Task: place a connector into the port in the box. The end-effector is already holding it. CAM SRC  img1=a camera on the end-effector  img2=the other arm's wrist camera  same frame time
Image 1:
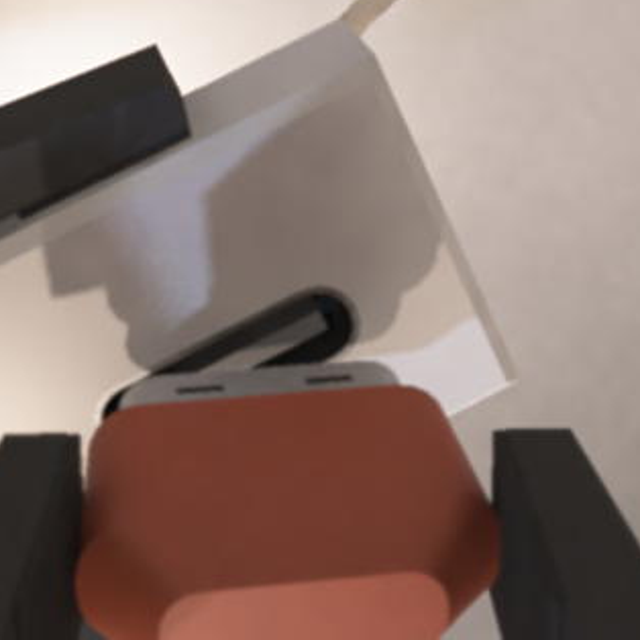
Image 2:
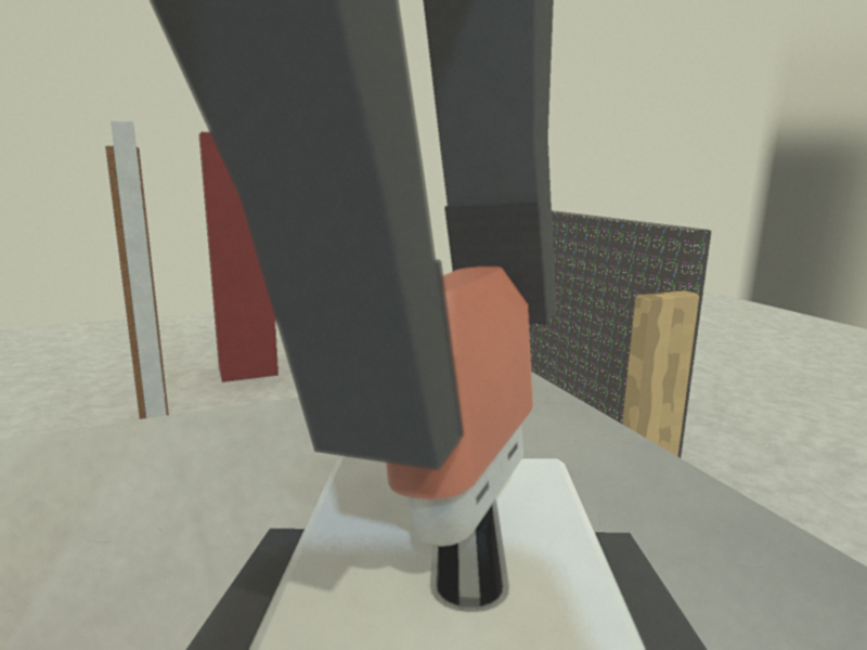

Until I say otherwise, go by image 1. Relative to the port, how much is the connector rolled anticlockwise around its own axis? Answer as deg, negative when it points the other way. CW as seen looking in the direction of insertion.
-24
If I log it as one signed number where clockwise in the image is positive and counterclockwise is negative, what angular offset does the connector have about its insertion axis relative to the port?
24°
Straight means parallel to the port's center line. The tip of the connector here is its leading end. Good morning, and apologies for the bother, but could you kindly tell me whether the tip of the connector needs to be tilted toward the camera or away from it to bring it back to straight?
Toward
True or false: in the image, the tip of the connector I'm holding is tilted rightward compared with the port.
True
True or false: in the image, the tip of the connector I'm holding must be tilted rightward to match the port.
False
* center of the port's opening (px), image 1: (228, 373)
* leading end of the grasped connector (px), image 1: (261, 403)
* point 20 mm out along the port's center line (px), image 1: (260, 508)
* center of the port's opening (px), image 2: (467, 538)
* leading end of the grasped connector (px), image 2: (473, 489)
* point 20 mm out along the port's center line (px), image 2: (469, 395)
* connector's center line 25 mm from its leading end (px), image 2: (459, 309)
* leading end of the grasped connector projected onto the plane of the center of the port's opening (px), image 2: (473, 528)
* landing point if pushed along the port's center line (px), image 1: (252, 368)
